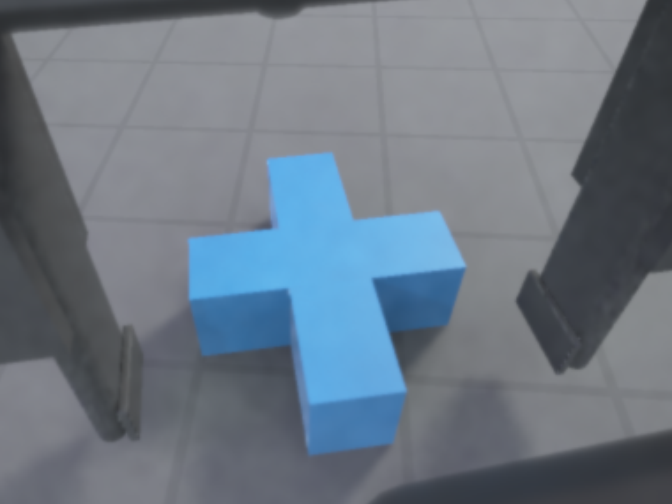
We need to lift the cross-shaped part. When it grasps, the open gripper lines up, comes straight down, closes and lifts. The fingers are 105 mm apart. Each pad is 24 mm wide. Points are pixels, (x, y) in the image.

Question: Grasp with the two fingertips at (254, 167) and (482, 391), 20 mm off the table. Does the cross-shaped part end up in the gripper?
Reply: Yes
